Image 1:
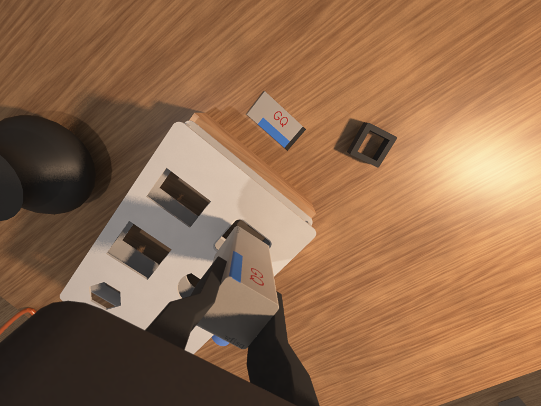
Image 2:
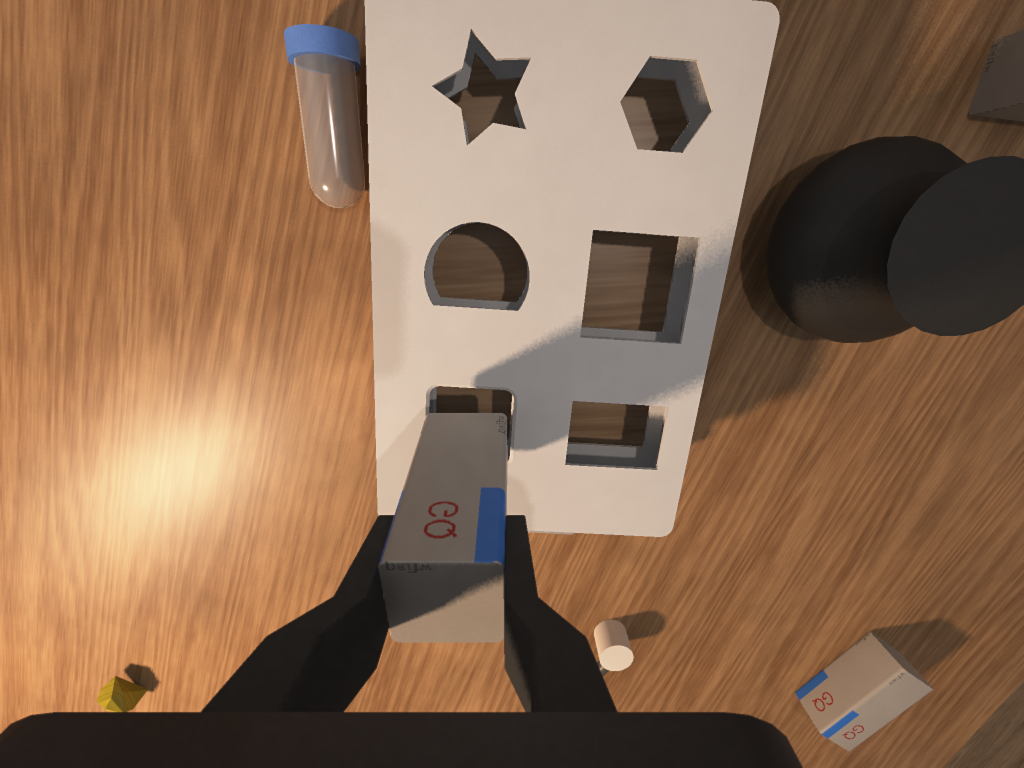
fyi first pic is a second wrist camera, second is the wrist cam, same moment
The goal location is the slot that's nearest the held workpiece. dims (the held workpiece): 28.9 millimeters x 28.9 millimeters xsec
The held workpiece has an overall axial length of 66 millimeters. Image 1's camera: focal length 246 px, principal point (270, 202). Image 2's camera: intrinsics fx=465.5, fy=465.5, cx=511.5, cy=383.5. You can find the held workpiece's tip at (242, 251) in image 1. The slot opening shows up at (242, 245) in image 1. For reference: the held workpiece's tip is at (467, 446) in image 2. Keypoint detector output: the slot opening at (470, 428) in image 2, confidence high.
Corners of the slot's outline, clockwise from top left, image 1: (238, 217), (272, 243), (245, 270), (212, 247)
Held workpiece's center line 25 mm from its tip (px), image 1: (240, 269)
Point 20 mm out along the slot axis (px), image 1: (238, 260)
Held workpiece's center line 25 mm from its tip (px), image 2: (461, 491)
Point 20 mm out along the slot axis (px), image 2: (466, 451)
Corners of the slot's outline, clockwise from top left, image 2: (429, 386), (514, 391), (509, 467), (428, 462)
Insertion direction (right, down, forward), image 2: [-0.01, -0.32, 0.95]
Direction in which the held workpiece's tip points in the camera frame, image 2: [0.00, -0.46, 0.89]
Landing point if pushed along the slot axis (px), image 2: (470, 433)
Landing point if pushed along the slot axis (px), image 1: (244, 243)
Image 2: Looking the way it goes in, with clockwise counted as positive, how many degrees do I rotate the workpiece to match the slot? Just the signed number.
+4
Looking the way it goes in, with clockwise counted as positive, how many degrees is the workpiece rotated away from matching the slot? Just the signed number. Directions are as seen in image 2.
-4
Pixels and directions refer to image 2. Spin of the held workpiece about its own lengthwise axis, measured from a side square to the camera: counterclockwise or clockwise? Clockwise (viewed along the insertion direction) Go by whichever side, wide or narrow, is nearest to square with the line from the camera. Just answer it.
Counterclockwise
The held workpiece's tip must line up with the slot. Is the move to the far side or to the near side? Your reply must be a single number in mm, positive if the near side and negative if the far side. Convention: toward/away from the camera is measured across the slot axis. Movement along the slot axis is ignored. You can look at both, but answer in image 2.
2.3
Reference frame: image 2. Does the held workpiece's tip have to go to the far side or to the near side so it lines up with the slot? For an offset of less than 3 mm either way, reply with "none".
none
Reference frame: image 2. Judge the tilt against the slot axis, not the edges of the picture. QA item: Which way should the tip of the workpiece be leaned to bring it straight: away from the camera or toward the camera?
The tip should be leaned 9° away from the camera.
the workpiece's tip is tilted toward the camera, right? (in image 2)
yes
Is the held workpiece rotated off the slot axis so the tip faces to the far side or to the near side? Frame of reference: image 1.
Far side
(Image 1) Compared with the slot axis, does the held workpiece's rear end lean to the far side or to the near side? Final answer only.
Near side
